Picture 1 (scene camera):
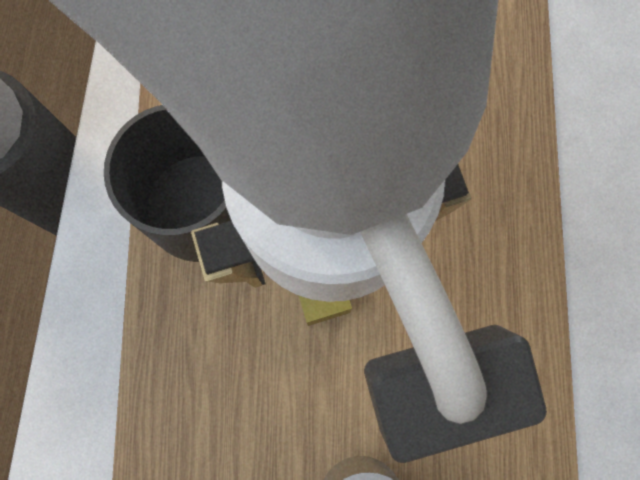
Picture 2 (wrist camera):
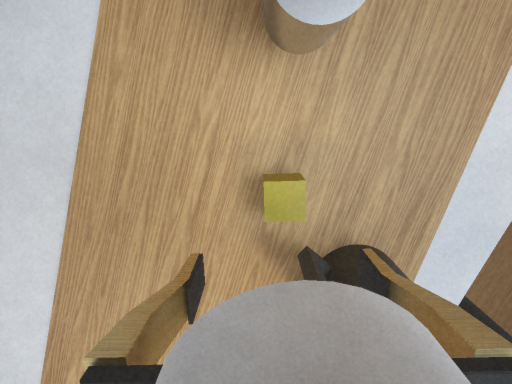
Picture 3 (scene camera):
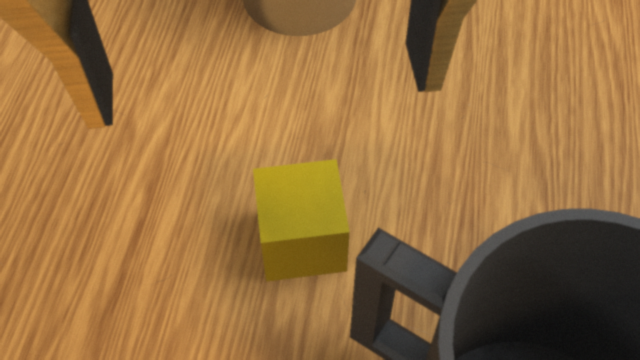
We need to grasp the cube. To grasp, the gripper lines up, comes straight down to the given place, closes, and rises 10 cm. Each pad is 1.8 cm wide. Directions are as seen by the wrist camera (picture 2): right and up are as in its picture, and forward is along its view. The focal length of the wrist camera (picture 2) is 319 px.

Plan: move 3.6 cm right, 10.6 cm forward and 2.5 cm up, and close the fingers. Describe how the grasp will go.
A finger hits the cube on the way in.
